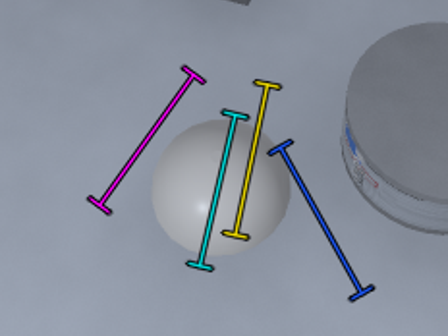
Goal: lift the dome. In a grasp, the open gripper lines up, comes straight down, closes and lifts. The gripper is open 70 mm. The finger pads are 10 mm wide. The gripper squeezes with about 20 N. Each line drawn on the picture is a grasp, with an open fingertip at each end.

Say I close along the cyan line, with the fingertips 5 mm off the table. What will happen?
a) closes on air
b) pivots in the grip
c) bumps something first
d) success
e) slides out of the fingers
d
